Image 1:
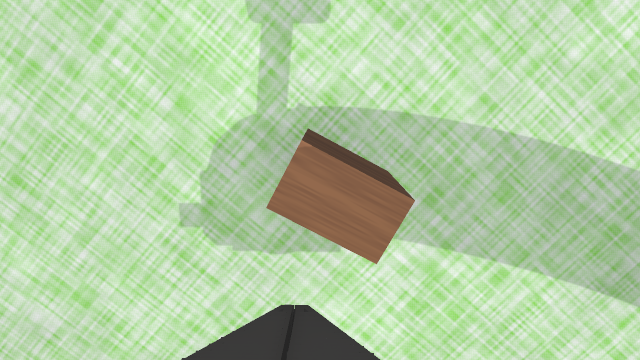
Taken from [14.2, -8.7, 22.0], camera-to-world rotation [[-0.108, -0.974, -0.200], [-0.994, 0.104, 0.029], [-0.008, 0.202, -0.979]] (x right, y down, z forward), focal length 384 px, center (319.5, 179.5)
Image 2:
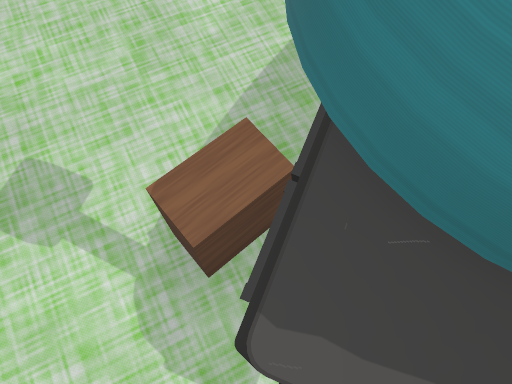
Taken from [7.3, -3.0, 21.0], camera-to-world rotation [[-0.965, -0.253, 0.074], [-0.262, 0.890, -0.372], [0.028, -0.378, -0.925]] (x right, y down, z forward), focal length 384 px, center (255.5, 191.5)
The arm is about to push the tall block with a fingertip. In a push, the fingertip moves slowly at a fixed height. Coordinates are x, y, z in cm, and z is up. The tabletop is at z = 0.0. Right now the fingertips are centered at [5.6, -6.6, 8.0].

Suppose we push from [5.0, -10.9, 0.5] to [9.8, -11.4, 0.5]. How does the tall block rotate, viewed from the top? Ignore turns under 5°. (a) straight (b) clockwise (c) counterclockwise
c
